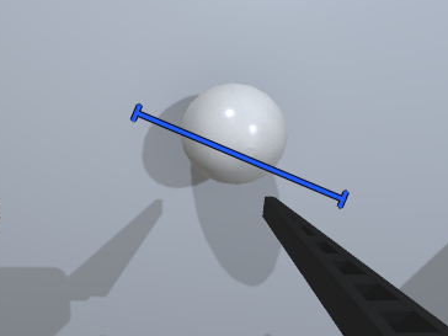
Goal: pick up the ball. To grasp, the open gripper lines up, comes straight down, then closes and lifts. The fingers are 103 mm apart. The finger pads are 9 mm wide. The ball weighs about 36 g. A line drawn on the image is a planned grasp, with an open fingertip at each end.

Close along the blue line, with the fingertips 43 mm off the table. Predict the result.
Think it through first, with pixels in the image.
Open fingertips: (136, 112) and (343, 199)
Way in: clear.
The fingers overlap it by 6 mm from their tips.
They meet a corner or a slope.
That's too steep for friction to hold.
Answer: It slips out of the fingers as they lift.
